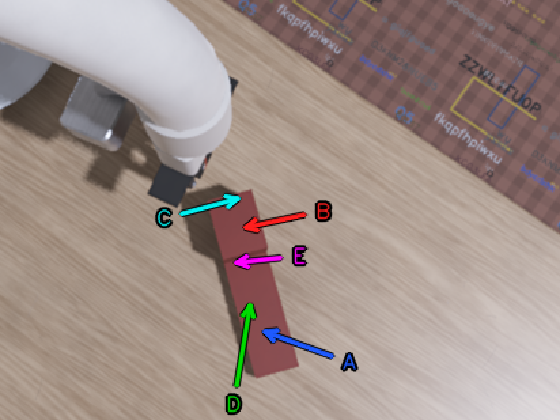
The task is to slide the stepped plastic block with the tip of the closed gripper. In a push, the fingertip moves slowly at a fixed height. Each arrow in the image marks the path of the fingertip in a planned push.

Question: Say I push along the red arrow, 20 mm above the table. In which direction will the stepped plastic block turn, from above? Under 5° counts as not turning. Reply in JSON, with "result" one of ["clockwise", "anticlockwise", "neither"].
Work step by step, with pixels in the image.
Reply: The push goes from [304, 214] to [245, 227].
In the image, it goes mostly left.
The center of mass is at [247, 263].
The push's line passes above the center of mass.
Pushing left, above the center of mass, turns it counterclockwise.
Answer: {"result": "anticlockwise"}
